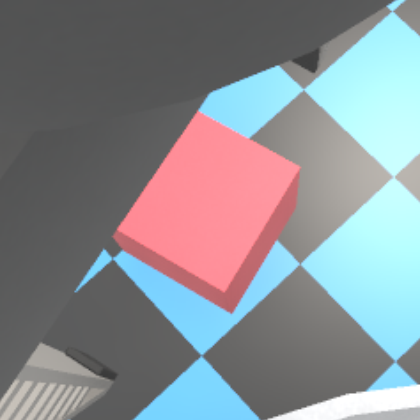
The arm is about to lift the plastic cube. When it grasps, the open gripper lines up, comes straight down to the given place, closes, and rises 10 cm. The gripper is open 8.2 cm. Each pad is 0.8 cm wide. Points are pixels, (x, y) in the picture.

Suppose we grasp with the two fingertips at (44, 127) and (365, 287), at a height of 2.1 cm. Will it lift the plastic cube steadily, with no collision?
Yes
